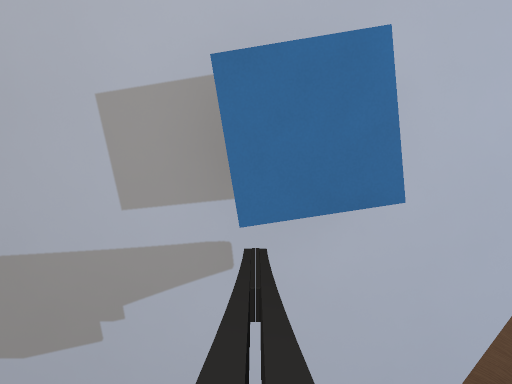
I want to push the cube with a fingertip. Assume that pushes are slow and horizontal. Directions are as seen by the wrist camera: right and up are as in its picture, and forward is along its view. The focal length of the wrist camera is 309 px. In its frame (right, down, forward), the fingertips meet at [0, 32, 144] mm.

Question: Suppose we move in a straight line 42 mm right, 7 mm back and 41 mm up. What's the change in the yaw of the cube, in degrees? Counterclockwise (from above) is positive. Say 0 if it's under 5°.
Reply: 24
